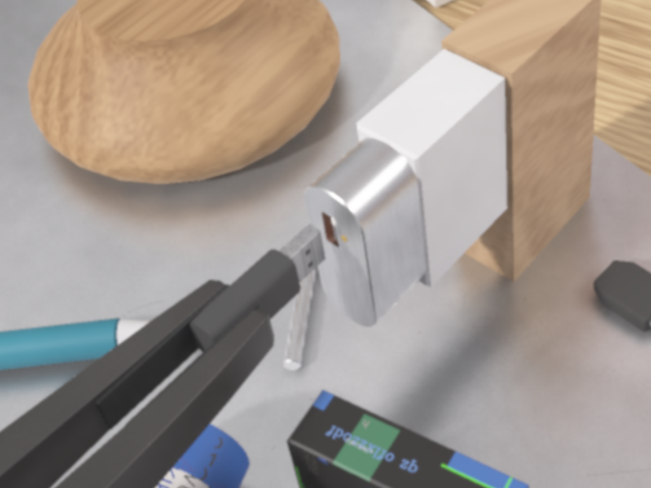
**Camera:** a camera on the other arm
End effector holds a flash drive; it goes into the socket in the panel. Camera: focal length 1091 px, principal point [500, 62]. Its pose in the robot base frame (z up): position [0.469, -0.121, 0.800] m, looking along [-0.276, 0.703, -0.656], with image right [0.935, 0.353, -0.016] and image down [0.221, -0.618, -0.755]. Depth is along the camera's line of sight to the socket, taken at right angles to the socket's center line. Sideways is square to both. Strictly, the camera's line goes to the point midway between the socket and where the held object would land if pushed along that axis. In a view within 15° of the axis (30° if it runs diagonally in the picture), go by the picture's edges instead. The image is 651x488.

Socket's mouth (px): [330, 229]
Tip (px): [317, 241]
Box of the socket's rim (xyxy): [321, 210, 339, 248]
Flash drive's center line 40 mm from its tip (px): [207, 341]
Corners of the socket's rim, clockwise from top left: [321, 210], [334, 218], [339, 248], [326, 240]
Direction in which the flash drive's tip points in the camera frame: [0.59, -0.54, 0.60]
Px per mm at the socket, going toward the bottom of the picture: 3.6

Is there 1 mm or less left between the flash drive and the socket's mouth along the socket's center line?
No
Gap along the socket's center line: 5 mm
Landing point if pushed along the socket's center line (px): [330, 229]
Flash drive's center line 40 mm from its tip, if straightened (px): [207, 341]
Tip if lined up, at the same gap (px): [317, 241]

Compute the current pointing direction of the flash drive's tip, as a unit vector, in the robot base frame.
[0.27, 0.96, 0.00]

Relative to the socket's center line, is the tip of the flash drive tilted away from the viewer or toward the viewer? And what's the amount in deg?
0.0°

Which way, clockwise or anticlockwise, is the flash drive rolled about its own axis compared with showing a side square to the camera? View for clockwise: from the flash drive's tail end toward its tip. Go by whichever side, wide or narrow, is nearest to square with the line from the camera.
Anticlockwise

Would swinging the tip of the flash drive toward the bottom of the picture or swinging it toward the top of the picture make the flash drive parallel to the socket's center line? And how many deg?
0.0°

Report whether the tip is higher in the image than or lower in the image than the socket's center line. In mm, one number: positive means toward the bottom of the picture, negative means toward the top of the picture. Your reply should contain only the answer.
0

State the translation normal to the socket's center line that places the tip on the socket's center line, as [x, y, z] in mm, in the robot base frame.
[0.0, 0.0, -0.1]
